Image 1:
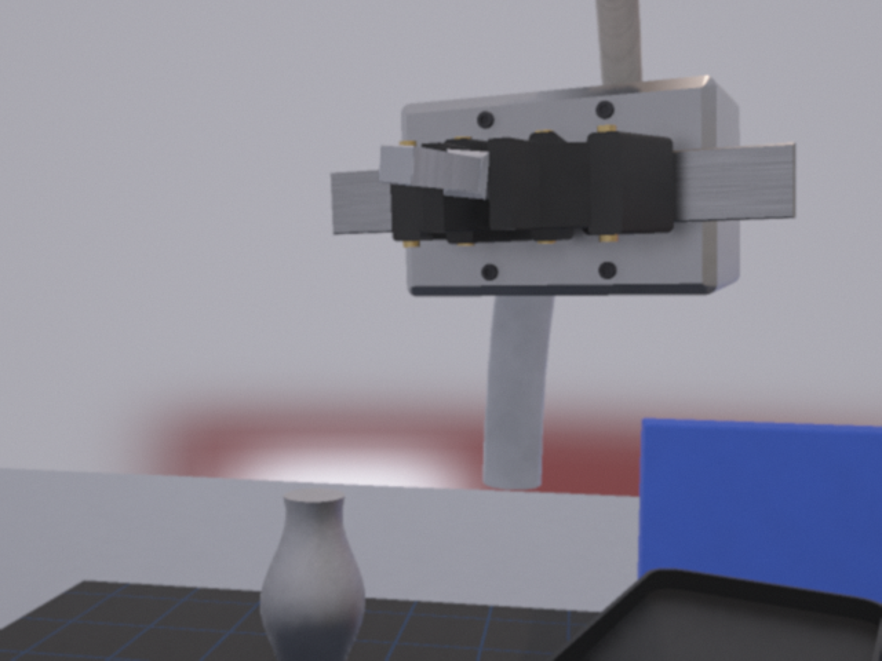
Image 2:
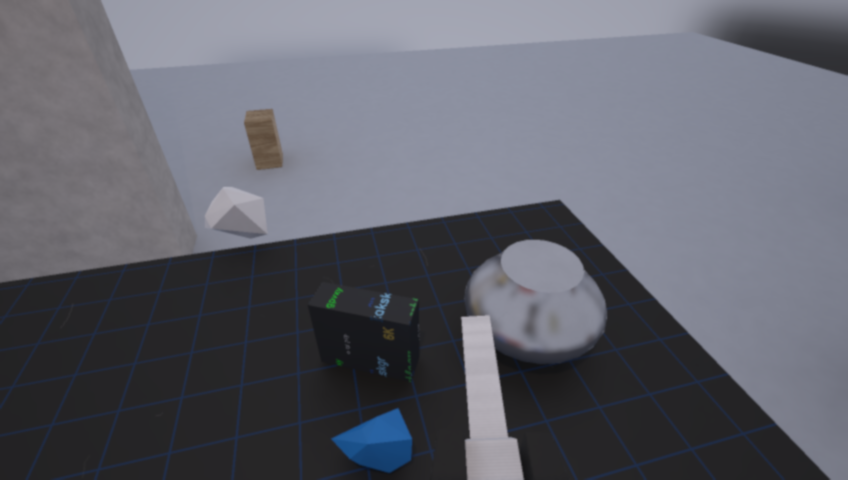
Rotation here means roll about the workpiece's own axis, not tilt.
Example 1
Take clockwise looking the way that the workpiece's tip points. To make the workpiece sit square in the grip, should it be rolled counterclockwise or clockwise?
clockwise
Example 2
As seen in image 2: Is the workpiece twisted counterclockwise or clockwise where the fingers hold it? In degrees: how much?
counterclockwise, 7.4°
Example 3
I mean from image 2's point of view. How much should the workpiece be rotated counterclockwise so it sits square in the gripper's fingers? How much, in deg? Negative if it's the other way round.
-7.4
